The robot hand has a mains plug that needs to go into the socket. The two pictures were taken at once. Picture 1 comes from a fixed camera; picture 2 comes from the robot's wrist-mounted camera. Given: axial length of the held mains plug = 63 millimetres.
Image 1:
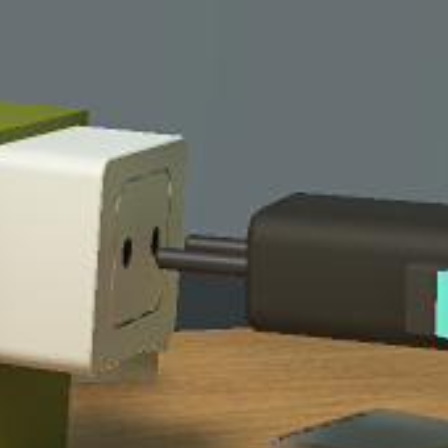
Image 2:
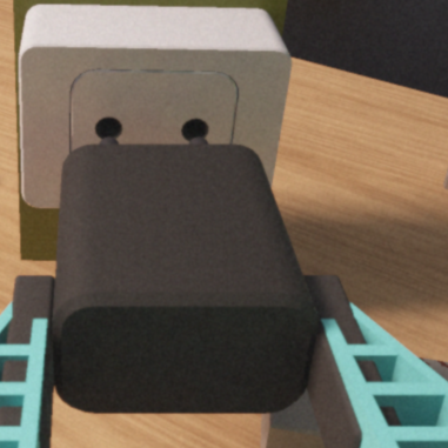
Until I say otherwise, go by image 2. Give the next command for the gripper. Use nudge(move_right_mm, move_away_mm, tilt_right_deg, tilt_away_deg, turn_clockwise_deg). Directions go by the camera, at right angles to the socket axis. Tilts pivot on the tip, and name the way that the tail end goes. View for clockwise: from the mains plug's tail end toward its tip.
nudge(0.1, -0.1, 0, 2, 1)
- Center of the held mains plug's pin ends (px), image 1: x=172, y=251
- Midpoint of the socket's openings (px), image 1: x=141, y=247
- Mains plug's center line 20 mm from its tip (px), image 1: x=275, y=260
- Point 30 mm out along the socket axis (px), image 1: x=295, y=265
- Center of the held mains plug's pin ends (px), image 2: x=153, y=144
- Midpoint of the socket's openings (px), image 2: x=151, y=129
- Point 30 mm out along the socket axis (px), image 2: x=162, y=210
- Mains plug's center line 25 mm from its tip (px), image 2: x=162, y=211
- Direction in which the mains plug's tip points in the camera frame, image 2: [0.00, -0.48, 0.88]
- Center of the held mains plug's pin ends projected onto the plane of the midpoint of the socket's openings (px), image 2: x=151, y=129
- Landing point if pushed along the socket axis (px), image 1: x=141, y=247
